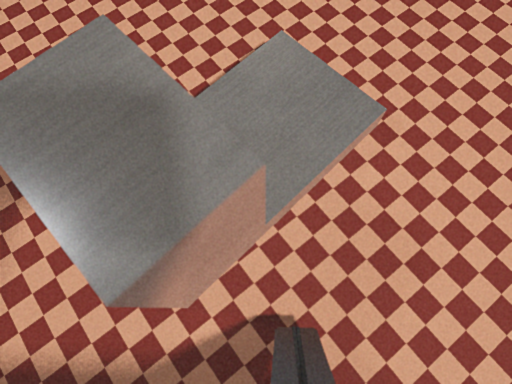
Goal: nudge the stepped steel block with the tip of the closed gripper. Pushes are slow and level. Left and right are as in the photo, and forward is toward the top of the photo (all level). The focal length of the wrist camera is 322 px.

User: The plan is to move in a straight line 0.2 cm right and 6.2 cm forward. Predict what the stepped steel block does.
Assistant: It slides, and turns counterclockwise by about 20° (seen from above).
